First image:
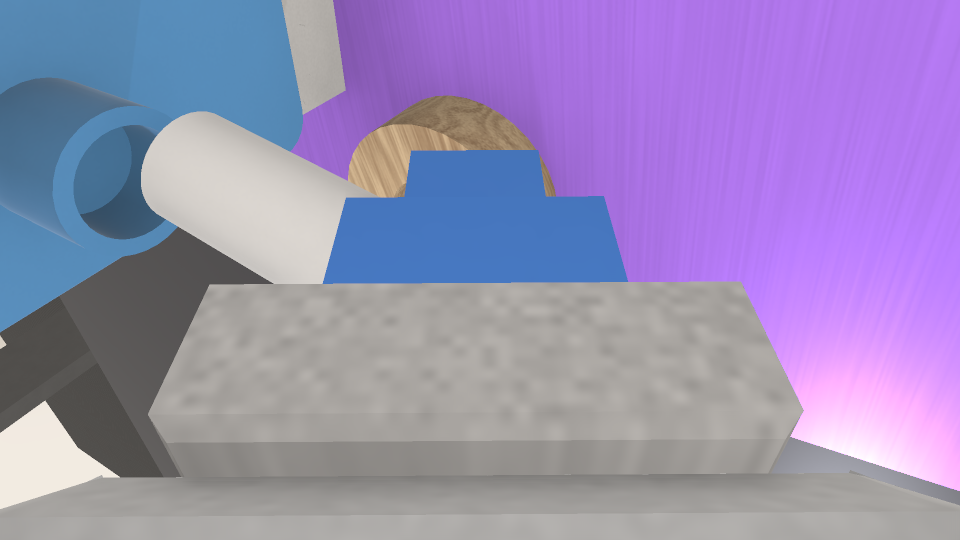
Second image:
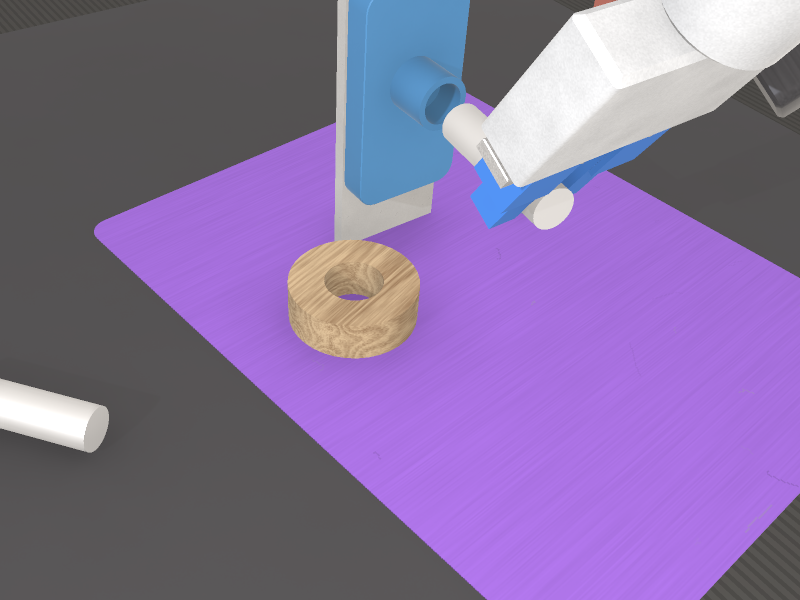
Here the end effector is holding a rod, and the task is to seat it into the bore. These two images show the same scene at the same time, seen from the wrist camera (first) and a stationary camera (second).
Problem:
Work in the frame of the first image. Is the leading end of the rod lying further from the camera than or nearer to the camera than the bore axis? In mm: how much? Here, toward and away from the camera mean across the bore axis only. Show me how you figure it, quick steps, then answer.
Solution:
The first image: tip at (192, 166), bore at (132, 183)
The second image: tip at (461, 123), bore at (442, 104)
Let g be the gap along the axis, d the offset away from the first image's camera, and s the offset downward in the first image
s ≈ -6.3 mm
In the first image it looks 6.8 mm out along the axis: 0.62 g + 0.78 d + 0.03 s = 6.8
In the second image it looks 11.2 mm out along the axis: 0.75 g - 0.07 d - 0.66 s = 11.2
Solving: g = 9.5 mm, d = 1.4 mm
Answer: Further, 1.4 mm
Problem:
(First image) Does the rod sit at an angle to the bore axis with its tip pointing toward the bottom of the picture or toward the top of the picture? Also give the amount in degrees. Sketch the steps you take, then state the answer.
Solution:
Tip at (192, 166)
20 mm back along its center line: (284, 217)
If it were straight, that would be at (283, 201)
The difference has a component of 14.0 px toward the bottom of the picture
At about 6.53 px/mm, that's 14.0 / 6.53 = 2.1 mm
Its tail end leans asin(2.1 / 20) = 6° that way, so its tip points toward the top of the picture
Answer: Up, 6 degrees
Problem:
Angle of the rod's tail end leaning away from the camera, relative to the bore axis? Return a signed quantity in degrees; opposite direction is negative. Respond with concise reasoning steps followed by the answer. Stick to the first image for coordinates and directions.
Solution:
Tip at (192, 166)
20 mm back along its center line: (284, 217)
If it were straight, that would be at (283, 201)
The difference has a component of 8.1 px further from the camera
At about 4.45 px/mm, that's 8.1 / 4.45 = 1.8 mm
Its tail end leans asin(1.8 / 20) = 5° that way, so its tip points nearer to the camera
Answer: 5
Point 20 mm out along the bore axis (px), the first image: (216, 218)
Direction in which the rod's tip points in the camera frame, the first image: [-0.84, -0.44, 0.31]
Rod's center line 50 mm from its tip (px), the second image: (523, 181)
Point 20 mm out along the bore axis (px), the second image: (471, 124)
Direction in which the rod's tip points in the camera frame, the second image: [-0.47, -0.59, 0.65]
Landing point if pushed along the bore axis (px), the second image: (447, 113)
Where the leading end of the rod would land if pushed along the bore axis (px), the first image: (153, 152)
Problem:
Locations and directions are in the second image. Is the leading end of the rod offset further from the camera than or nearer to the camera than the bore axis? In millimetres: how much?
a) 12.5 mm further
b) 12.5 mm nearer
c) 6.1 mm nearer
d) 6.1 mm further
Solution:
d
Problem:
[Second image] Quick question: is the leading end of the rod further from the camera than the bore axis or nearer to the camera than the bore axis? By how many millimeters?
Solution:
Further, 6.1 mm
